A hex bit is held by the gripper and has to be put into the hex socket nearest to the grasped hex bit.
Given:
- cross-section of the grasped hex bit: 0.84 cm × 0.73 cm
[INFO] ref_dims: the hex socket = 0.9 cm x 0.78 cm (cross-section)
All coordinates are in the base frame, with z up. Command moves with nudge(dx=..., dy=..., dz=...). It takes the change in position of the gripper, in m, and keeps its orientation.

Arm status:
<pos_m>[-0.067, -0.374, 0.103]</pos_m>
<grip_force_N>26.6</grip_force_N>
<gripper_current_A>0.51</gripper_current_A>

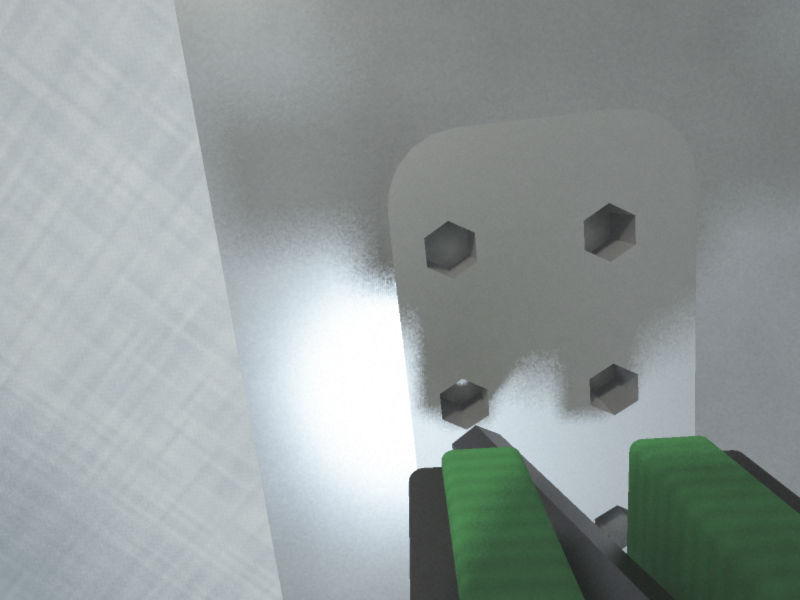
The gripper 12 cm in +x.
nudge(dx=0.120, dy=0.000, dz=0.000)

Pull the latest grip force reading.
26.6 N
